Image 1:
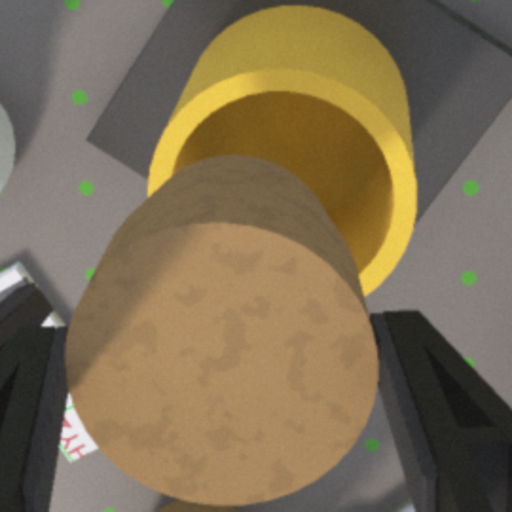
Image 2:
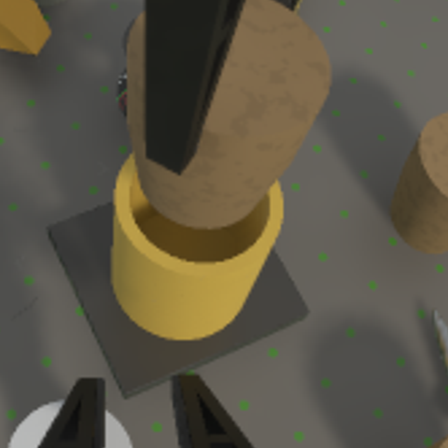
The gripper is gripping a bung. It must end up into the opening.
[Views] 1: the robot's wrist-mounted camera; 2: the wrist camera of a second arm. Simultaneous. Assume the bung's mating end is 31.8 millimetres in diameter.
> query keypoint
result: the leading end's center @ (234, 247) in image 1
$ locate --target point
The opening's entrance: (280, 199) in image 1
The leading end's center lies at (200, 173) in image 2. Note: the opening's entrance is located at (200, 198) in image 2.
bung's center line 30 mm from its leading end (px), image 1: (222, 348)
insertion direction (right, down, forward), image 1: [0.14, -0.32, 0.94]
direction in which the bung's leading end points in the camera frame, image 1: [0.09, -0.32, 0.94]
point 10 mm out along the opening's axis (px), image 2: (206, 175)
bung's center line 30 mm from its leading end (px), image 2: (226, 74)
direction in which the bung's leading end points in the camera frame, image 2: [-0.04, 0.41, 0.91]
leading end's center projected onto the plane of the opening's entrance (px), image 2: (190, 215)
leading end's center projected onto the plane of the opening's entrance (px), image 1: (246, 200)

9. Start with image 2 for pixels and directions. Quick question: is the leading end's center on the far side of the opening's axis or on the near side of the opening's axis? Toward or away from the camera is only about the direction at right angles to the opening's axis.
near side

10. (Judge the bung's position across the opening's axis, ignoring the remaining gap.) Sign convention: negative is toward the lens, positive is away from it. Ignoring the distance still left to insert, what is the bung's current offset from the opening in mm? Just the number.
-5

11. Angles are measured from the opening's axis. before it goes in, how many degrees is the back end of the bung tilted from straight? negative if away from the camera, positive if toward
-2.6°

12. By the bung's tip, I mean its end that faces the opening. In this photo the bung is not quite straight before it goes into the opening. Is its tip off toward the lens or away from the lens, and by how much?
Toward the lens, 2.6°
